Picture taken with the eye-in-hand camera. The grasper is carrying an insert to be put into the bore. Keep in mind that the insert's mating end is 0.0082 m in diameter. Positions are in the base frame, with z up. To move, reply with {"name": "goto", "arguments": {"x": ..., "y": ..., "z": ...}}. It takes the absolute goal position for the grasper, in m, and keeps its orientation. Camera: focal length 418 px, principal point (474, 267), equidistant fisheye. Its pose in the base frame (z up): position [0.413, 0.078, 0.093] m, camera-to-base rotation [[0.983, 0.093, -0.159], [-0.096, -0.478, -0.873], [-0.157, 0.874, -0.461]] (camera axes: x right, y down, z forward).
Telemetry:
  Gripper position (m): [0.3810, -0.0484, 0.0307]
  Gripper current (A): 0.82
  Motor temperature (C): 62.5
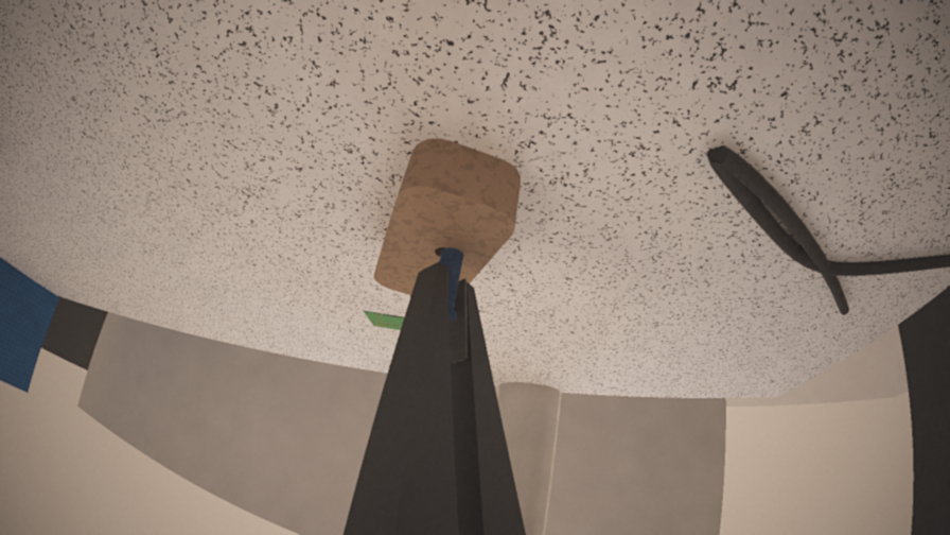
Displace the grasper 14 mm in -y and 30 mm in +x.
{"name": "goto", "arguments": {"x": 0.4110, "y": -0.0624, "z": 0.0307}}
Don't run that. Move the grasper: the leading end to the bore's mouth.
{"name": "goto", "arguments": {"x": 0.3778, "y": -0.0510, "z": 0.0294}}
